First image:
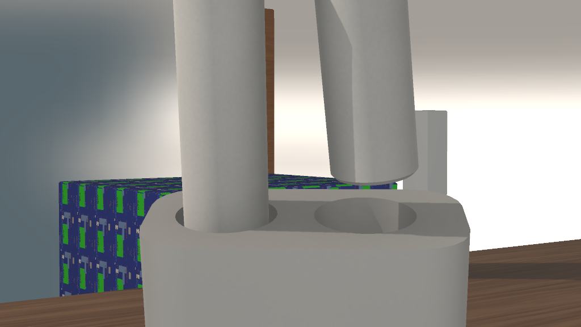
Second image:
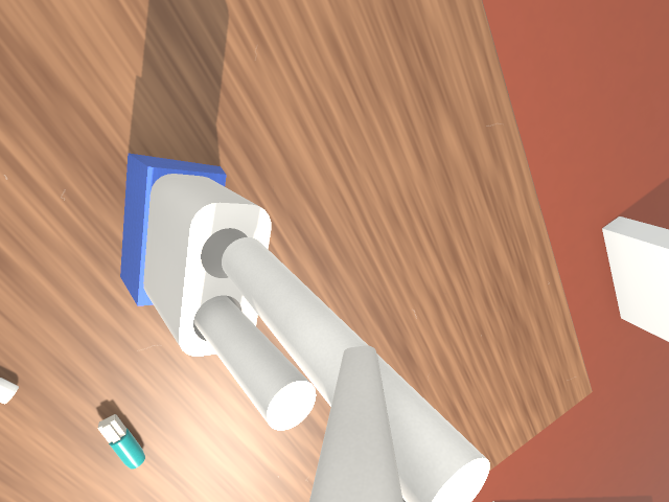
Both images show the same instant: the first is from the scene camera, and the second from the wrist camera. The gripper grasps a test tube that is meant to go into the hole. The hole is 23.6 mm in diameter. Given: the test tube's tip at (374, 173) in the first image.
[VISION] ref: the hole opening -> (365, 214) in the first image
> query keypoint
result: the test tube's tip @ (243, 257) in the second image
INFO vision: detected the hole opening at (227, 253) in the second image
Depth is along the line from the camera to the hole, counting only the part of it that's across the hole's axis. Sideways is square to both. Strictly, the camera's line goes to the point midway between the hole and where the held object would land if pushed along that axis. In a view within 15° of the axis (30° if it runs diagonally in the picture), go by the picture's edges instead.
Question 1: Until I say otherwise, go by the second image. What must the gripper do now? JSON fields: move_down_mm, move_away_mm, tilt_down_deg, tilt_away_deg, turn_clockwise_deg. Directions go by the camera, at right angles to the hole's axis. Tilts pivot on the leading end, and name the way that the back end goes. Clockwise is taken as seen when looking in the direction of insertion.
{"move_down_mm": 3.1, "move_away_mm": -0.8, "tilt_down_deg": -5, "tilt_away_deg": -2, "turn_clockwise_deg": 0}
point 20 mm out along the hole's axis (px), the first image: (366, 131)
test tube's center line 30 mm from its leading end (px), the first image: (364, 40)
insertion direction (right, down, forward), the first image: [0.01, 0.95, 0.30]
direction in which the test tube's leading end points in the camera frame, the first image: [0.10, 0.96, 0.28]
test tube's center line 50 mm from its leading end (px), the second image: (298, 318)
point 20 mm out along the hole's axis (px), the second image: (246, 269)
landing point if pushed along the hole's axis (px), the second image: (232, 249)
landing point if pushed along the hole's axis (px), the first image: (374, 218)
